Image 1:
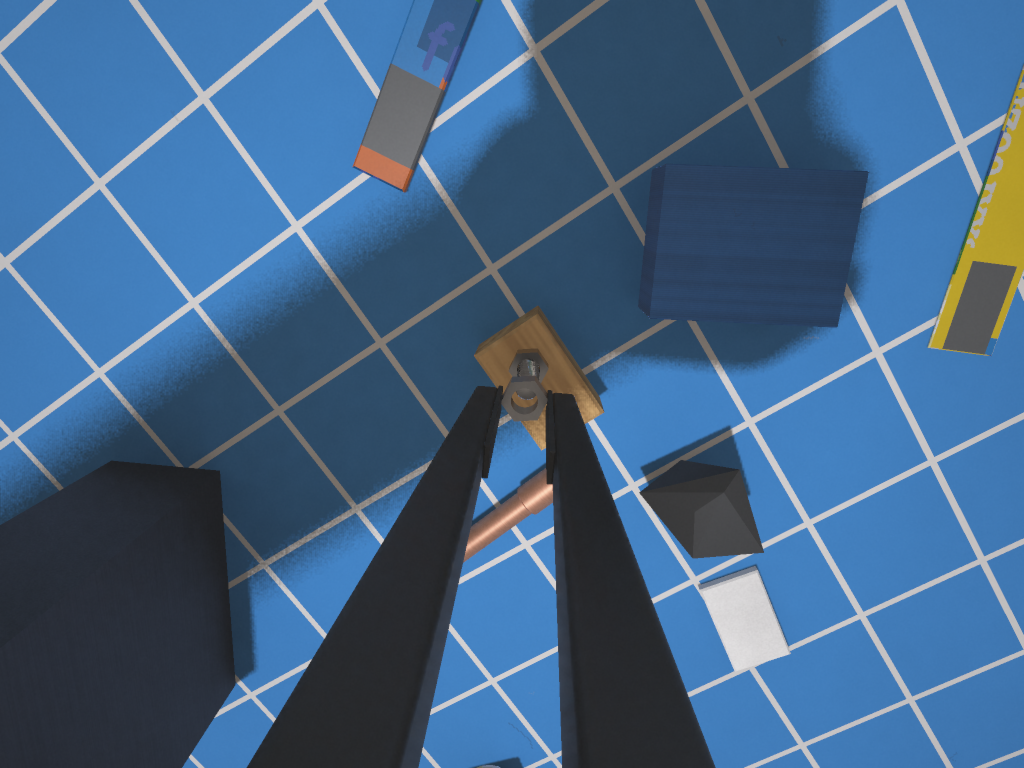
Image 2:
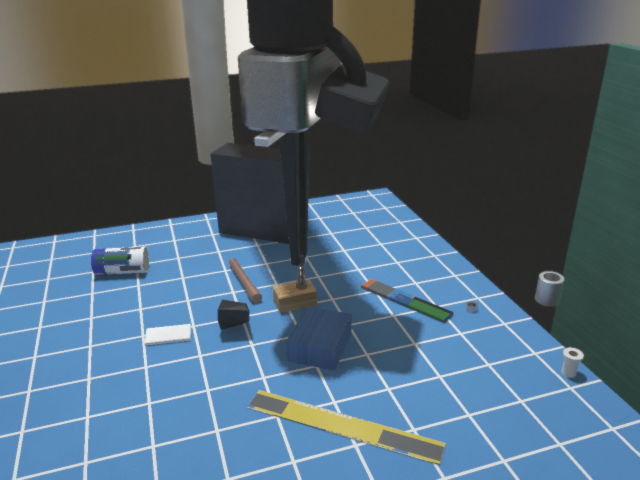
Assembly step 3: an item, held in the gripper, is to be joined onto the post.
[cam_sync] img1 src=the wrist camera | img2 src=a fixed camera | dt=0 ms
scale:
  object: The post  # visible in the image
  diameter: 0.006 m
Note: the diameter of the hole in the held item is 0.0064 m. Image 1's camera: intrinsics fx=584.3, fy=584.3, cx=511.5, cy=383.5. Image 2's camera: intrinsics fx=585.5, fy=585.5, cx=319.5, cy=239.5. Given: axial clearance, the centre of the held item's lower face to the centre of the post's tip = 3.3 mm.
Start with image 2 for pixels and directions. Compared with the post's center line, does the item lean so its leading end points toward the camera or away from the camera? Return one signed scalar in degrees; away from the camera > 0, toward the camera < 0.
0

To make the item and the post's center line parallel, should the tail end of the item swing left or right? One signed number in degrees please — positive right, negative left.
0
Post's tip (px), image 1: (527, 388)
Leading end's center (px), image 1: (524, 394)
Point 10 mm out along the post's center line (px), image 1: (525, 401)
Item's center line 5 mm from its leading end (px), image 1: (524, 401)
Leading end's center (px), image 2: (300, 261)
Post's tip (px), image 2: (301, 264)
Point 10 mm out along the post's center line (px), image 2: (300, 254)
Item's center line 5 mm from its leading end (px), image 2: (300, 256)
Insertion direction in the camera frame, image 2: [0.02, 0.89, 0.46]
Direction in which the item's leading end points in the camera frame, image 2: [0.02, 0.89, 0.46]
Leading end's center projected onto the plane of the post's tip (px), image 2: (300, 264)
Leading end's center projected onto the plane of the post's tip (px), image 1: (525, 390)
